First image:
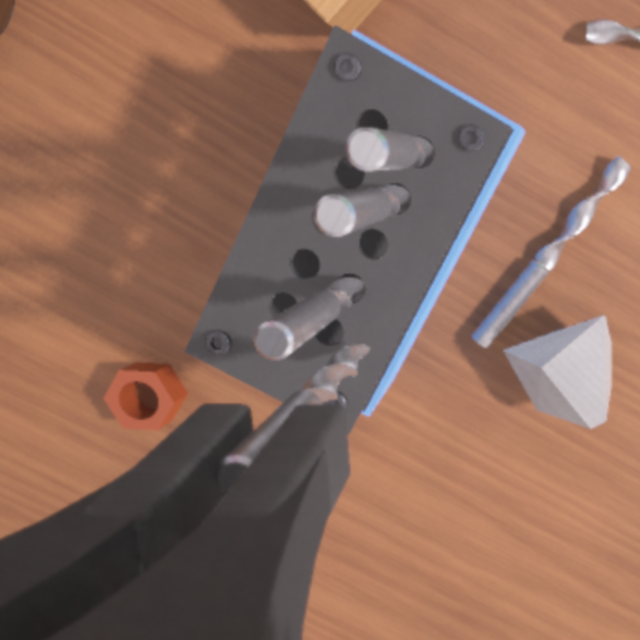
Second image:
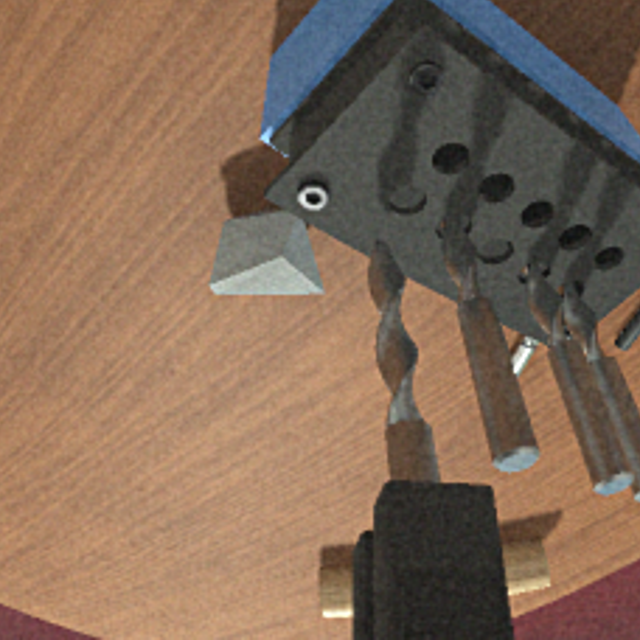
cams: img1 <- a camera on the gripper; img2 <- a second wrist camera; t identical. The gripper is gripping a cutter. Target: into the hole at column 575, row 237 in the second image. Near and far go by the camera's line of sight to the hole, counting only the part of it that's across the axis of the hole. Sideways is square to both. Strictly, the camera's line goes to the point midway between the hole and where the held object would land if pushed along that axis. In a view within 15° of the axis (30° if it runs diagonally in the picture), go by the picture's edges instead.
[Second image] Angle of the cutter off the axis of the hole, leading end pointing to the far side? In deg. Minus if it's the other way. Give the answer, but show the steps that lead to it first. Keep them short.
If it were straight, the cutter would be seen about 43° from end-on
It's seen about 43° from end-on
Its tail end leans 43 - 43 = 0°
So: 0
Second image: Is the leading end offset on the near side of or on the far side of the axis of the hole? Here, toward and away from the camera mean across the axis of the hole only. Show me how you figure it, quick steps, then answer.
The second image: leading end at [383, 252], hole at [575, 237]
The first image: leading end at [356, 352], hole at [349, 173]
Let g be the gap along the axis, d the offset away from the second image's camera, and s the offset to the right in the second image
s ≈ -30.5 mm
In the second image it looks -10.2 mm out along the axis: 0.73 g + 0.68 d + 0.12 s = -10.2
In the first image it looks 2.8 mm out along the axis: 0.24 g - 0.89 d + 0.4 s = 2.8
Solving: g = 5.4 mm, d = -15.4 mm
So: near side
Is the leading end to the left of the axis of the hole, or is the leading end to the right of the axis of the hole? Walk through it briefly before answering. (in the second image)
Leading end at [383, 252], hole at [575, 237]
Gap along the axis ≈ 5.2 mm
Pushed straight in, it lands at [380, 230]
Its miss has a component of 184.7 px left
Scale that way ≈ 6.05 px/mm
Offset = 184.7 / 6.05 = 30.5 mm
So: left
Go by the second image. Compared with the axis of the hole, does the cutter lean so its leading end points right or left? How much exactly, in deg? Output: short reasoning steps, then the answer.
Leading end at [383, 252]
30 mm back along its center line: [405, 409]
If it were straight, that would be at [405, 409]
The difference has a component of 0.0 px left
At about 8.08 px/mm, that's 0.0 / 8.08 = 0.0 mm
Its tail end leans asin(0.0 / 30) = 0° that way
So: 0°
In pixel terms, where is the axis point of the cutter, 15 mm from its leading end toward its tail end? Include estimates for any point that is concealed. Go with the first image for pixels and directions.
[336, 374]
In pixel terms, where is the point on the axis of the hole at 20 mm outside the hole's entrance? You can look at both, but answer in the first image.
[319, 175]
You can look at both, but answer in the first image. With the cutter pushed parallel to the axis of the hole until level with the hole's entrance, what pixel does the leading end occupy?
[362, 346]
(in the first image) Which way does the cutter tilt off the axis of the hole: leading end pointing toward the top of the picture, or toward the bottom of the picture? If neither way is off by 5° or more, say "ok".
ok
